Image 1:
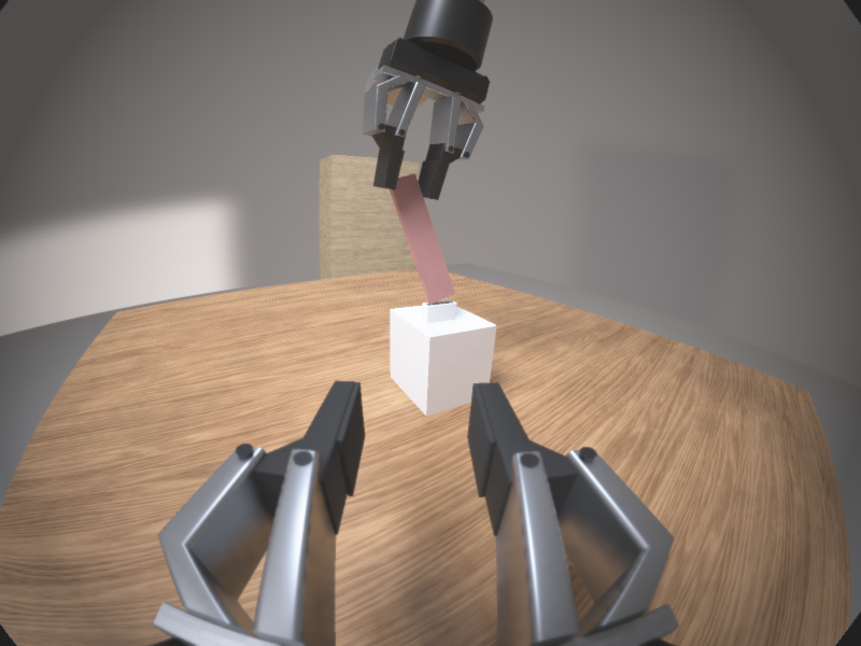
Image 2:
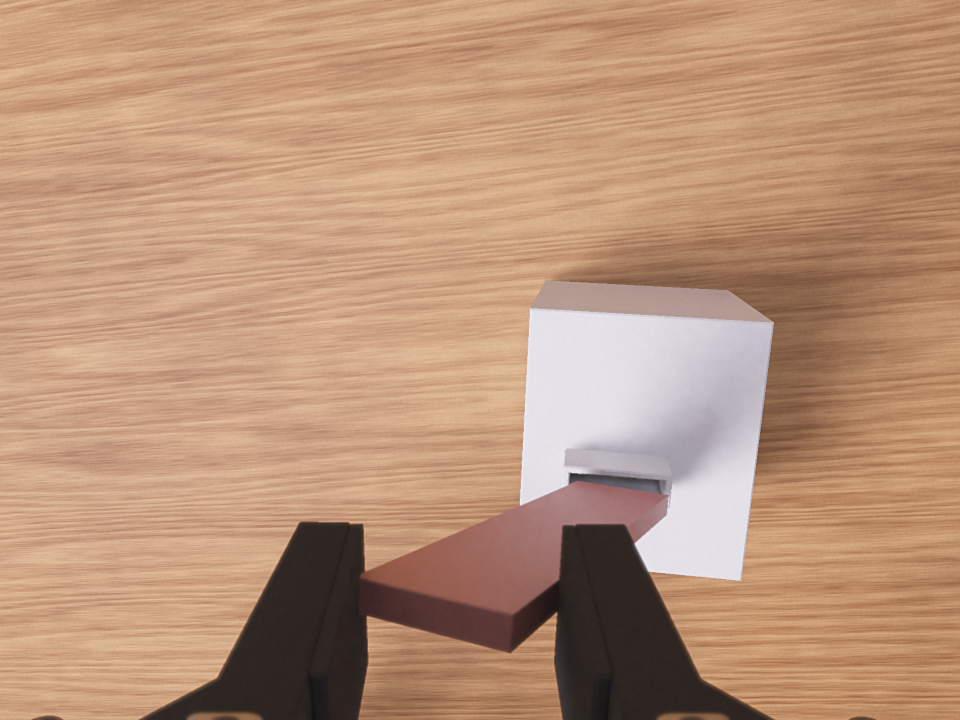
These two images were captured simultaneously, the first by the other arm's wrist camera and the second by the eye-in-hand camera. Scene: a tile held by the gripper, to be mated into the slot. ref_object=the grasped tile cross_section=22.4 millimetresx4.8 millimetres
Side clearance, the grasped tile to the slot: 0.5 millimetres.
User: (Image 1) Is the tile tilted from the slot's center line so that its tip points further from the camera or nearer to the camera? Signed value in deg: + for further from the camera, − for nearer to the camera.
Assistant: -1
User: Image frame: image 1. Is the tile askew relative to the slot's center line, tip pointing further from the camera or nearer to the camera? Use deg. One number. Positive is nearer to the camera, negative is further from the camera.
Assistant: 1
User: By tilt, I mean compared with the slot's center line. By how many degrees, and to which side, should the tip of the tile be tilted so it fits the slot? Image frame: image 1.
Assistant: 21° to the left
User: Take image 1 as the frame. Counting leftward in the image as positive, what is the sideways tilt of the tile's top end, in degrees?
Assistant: 21°
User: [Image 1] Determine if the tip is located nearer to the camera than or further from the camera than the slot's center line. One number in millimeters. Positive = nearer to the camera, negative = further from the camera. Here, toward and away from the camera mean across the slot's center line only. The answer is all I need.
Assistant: 0.1
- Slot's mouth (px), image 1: (439, 303)
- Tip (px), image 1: (441, 298)
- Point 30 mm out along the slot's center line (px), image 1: (441, 265)
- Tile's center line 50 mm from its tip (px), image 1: (421, 237)
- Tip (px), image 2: (621, 497)
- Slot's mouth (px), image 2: (616, 487)
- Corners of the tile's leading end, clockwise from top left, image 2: (577, 480), (669, 494), (667, 514), (576, 499)
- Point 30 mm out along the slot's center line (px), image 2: (620, 541)
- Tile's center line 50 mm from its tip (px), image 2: (553, 538)
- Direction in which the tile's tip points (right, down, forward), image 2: [0.41, 0.01, 0.91]
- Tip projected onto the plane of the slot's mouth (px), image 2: (620, 491)
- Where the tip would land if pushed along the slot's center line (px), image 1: (441, 303)
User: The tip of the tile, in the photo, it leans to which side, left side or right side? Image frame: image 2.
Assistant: right
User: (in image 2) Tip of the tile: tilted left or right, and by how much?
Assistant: Right by 15°
